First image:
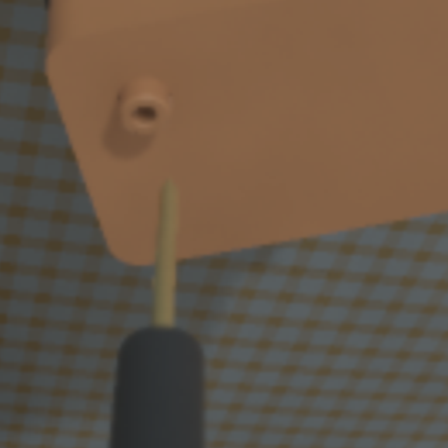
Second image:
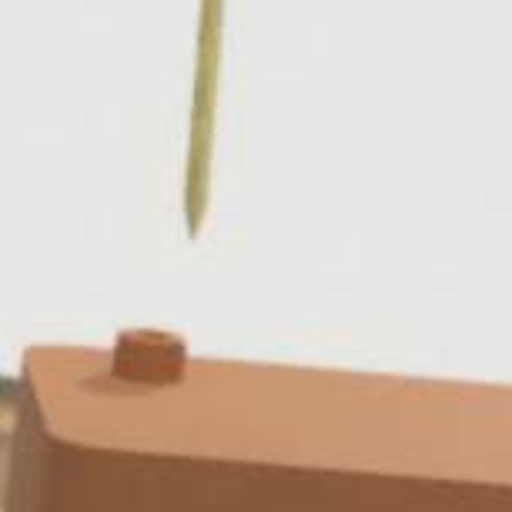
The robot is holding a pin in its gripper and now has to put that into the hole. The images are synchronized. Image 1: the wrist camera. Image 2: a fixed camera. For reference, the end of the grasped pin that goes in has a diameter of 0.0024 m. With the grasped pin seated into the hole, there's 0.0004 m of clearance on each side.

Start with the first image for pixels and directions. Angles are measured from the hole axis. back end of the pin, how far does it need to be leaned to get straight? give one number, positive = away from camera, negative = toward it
+16.2°
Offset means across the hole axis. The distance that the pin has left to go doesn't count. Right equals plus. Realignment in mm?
-3 mm
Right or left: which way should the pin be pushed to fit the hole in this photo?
It should be pushed to the left.
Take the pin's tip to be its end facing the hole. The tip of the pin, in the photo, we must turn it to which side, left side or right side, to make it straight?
left
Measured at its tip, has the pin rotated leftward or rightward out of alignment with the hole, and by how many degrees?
Rightward, 3.3°
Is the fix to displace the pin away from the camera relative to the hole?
No
